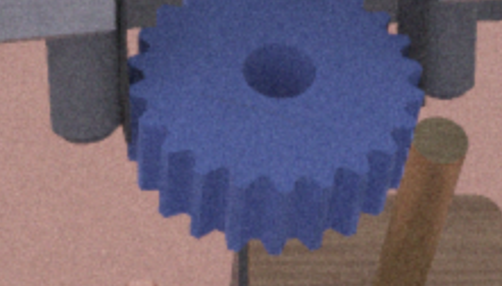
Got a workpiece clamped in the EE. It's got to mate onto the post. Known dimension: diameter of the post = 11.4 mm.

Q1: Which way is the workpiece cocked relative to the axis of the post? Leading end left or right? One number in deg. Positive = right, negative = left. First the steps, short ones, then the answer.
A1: Leading end at (270, 133)
10 mm back along its center line: (275, 97)
If it were straight, that would be at (275, 97)
The difference has a component of 0.0 px right
At about 5.78 px/mm, that's 0.0 / 5.78 = 0.0 mm
Its rear end leans asin(0.0 / 10) = 0° that way
Answer: 0
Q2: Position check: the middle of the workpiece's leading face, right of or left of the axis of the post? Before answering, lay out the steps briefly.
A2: Leading end at (270, 133), post at (440, 139)
Gap along the axis ≈ 8.6 mm
Pushed straight on, it lands at (266, 163)
Its miss has a component of 164.7 px left
Scale that way ≈ 5.29 px/mm
Offset = 164.7 / 5.29 = 31.1 mm
Answer: left
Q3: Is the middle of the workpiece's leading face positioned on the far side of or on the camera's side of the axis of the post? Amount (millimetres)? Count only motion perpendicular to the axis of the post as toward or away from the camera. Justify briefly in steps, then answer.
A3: Leading end at (270, 133), post at (440, 139)
Gap along the axis ≈ 8.6 mm
Pushed straight on, it lands at (266, 163)
Its miss has a component of 59.3 px towards the camera
Scale that way ≈ 4.2 px/mm
Offset = 59.3 / 4.2 = 14.1 mm
Answer: 14.1 mm to the camera's side
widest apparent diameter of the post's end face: 58 px
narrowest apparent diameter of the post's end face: 45 px
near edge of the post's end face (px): (437, 162)
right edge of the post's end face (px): (468, 145)
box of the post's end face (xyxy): [411, 116, 468, 162]
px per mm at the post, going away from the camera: 4.0
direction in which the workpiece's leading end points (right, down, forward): [-0.18, 0.76, 0.62]
